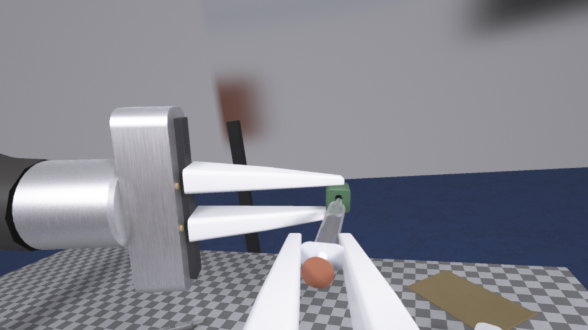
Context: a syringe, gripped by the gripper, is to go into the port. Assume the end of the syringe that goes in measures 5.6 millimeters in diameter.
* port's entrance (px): [338, 198]
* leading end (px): [338, 201]
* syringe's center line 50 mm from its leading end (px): [330, 227]
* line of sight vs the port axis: 19°
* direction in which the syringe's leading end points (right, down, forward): [0.23, -0.20, 0.95]
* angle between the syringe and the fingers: 11°
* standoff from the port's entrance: 12.2 mm
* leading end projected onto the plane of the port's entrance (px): [338, 195]
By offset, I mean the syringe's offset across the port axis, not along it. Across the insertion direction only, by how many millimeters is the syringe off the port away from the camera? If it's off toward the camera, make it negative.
-2.1 mm
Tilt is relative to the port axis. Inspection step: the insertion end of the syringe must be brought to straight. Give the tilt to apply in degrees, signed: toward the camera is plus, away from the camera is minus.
2°
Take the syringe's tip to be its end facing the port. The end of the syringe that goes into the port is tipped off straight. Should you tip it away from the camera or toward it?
toward
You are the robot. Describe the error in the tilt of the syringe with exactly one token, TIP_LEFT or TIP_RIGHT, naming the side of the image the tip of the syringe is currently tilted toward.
TIP_RIGHT
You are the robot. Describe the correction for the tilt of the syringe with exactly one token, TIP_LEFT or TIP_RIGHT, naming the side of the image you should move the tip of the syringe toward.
TIP_LEFT
